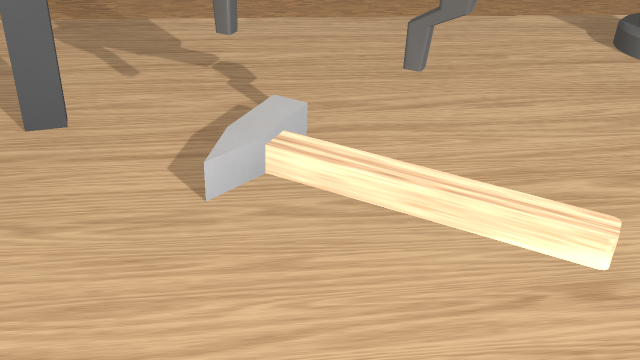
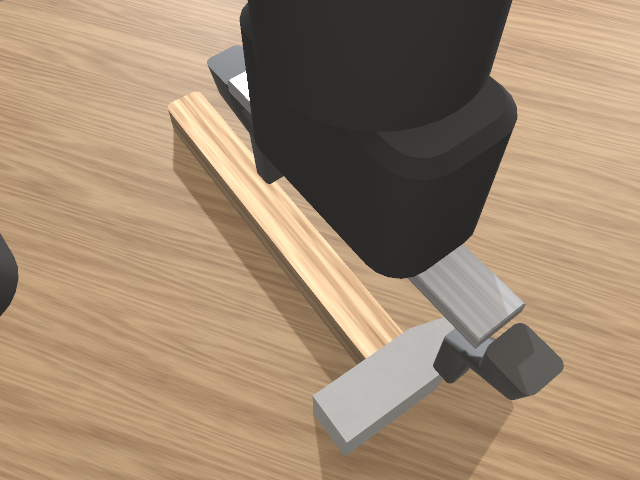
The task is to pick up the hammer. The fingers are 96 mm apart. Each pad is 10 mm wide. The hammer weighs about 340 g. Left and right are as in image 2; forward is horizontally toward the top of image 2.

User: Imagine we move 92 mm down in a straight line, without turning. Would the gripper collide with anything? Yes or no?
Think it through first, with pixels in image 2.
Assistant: Path of the gripper's tip: (352, 261) to (344, 353)
Height above the table: 71 mm to -21 mm
After 55 mm, a finger hits the hammer at (278, 231).
Answer: Yes
